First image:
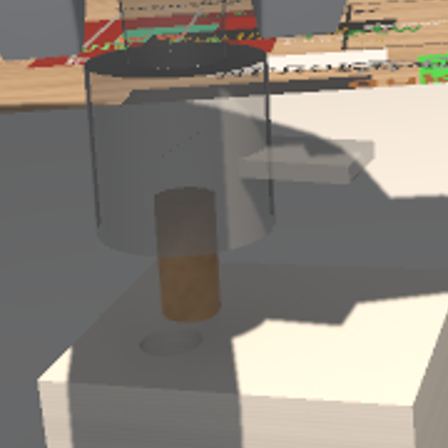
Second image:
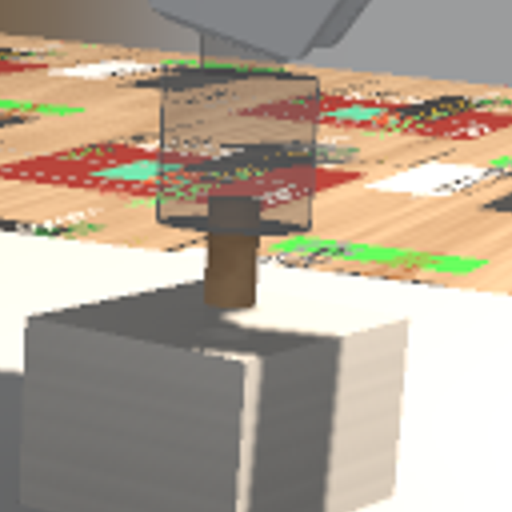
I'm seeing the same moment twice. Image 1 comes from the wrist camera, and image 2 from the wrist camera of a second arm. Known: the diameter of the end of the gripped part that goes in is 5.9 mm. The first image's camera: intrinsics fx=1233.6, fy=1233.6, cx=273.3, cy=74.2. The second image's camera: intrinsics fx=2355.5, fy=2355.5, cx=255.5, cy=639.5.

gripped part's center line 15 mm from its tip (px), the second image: (236, 169)
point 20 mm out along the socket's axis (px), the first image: (149, 148)
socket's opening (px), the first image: (171, 341)
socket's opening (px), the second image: (223, 334)
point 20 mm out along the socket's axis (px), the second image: (234, 154)

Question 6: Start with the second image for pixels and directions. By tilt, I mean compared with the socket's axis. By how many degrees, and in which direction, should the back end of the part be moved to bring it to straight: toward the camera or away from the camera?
3°, toward the camera

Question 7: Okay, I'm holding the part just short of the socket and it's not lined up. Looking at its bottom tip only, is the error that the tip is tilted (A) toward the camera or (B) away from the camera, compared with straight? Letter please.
A
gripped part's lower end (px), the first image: (191, 310)
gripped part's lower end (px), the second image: (229, 304)
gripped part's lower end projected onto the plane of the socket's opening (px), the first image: (194, 338)
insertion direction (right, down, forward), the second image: [-0.07, 0.94, 0.33]
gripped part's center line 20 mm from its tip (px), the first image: (179, 114)
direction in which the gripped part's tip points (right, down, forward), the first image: [0.04, 0.98, 0.21]
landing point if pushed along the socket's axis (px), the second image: (227, 330)

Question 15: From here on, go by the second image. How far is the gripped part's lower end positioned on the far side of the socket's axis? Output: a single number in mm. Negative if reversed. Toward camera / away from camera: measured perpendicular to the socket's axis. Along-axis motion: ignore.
+2

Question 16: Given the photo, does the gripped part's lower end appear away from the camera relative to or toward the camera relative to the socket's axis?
away
